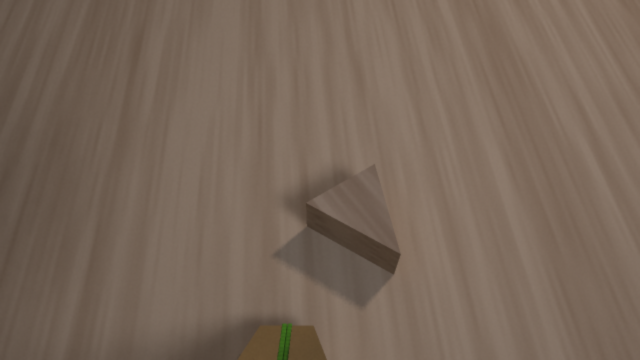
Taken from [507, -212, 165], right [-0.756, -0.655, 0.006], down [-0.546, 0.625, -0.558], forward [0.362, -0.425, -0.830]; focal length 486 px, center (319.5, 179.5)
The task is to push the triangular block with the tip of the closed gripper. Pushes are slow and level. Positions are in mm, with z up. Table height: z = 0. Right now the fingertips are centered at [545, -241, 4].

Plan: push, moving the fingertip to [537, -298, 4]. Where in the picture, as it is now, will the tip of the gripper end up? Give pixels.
[406, 232]

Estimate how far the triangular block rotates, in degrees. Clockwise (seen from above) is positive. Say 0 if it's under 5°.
-52
